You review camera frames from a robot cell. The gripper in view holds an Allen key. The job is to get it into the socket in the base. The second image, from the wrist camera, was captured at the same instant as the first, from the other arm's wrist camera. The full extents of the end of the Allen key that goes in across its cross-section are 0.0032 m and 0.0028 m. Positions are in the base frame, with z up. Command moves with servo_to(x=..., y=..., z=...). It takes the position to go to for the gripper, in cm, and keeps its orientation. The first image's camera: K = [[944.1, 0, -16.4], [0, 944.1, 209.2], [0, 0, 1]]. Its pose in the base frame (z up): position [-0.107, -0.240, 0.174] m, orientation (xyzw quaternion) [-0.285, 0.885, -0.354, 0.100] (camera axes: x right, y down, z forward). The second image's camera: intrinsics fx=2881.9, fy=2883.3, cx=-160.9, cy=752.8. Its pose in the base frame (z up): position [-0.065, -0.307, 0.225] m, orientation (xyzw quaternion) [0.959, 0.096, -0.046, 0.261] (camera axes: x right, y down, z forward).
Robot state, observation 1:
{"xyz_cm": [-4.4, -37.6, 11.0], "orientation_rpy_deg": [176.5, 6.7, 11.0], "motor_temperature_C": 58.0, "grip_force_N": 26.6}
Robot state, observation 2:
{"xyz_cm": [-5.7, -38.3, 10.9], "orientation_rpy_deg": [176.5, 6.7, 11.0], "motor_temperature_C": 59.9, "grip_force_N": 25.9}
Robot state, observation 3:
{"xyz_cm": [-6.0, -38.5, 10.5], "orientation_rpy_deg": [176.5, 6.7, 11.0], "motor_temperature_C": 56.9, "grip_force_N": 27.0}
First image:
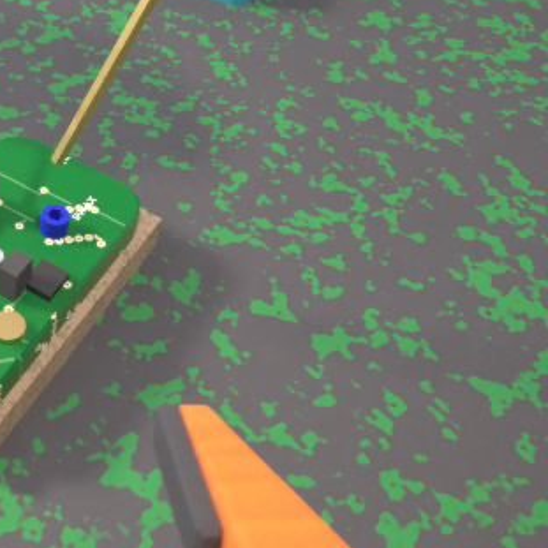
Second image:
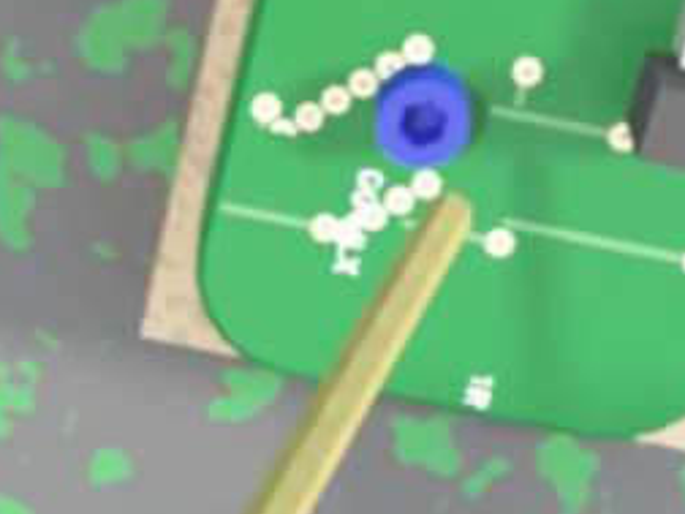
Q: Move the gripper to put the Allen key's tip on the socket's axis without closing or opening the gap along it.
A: servo_to(x=-6.2, y=-38.4, z=10.5)
